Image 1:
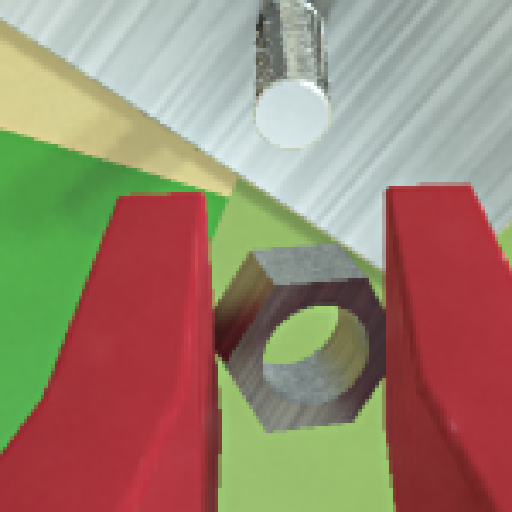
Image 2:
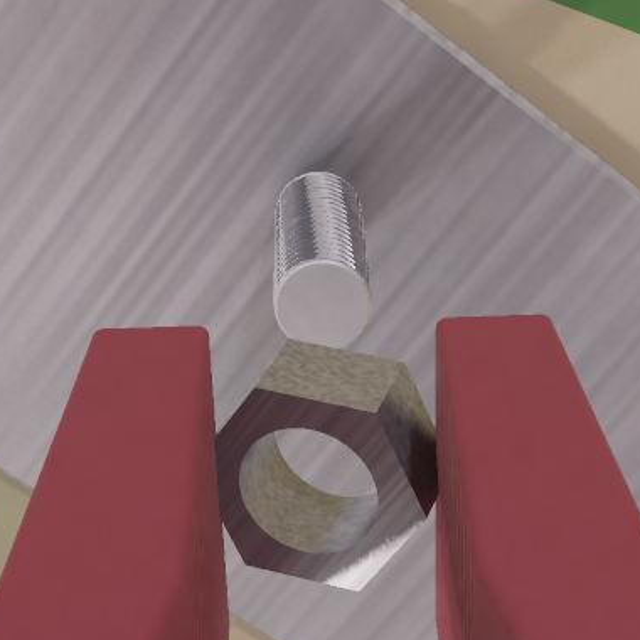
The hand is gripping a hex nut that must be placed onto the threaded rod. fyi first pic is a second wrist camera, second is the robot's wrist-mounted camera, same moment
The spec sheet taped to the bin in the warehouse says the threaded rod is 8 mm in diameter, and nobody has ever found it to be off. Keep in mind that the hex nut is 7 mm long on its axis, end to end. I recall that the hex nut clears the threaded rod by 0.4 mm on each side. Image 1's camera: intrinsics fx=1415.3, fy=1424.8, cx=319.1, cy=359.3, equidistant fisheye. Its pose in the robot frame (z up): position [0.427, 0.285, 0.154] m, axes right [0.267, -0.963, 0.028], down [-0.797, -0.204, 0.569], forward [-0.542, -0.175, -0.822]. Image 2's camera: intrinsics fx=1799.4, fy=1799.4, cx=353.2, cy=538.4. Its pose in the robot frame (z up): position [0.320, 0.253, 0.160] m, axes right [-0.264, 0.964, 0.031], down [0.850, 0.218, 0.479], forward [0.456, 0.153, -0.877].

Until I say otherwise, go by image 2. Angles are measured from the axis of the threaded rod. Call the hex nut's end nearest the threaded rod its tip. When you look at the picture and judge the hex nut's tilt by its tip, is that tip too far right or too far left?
The tip is too far right.

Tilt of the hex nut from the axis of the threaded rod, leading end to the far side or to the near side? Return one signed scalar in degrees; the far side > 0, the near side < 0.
-4.1

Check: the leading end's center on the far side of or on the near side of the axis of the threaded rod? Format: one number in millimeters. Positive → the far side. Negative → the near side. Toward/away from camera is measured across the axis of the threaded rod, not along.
-3

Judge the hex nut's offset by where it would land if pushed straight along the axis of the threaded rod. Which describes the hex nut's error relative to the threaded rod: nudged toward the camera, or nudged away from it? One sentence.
It's nudged toward the camera.
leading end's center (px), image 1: (288, 317)
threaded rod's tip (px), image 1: (291, 115)
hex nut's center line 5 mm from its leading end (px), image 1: (308, 345)
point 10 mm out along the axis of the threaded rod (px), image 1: (292, 161)
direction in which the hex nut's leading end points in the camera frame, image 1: [-0.33, -0.47, 0.82]
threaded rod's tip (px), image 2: (322, 306)
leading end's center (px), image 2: (340, 437)
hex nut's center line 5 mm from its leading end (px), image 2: (316, 477)
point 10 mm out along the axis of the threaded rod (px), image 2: (324, 356)
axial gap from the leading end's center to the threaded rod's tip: 31 mm
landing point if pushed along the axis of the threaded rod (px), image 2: (330, 265)
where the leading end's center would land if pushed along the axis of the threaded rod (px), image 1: (285, 146)

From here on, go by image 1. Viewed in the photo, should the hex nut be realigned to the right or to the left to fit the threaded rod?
Right

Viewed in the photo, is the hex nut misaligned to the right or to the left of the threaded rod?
Left
